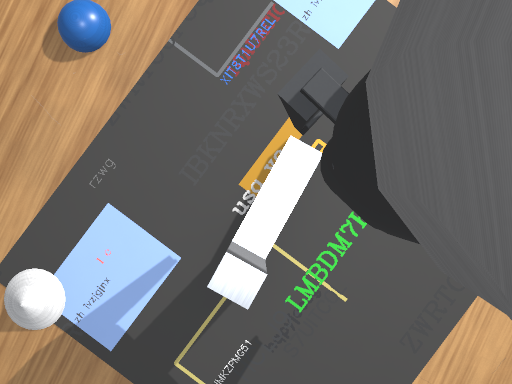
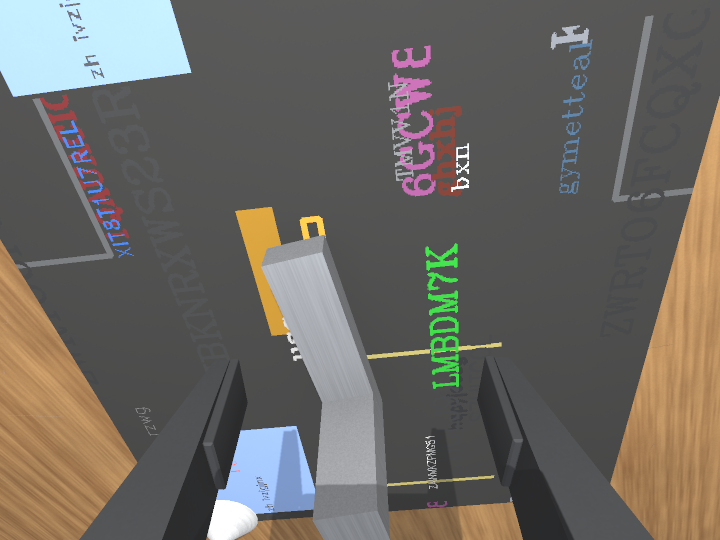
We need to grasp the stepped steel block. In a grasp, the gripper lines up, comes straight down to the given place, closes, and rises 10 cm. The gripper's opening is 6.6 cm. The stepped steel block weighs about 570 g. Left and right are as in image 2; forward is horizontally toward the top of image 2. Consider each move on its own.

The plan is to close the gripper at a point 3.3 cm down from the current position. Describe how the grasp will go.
The fingers miss it, and close on air.

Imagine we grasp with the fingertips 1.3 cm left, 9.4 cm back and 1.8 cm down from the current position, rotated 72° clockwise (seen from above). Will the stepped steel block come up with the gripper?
Yes

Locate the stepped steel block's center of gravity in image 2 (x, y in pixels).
(340, 397)
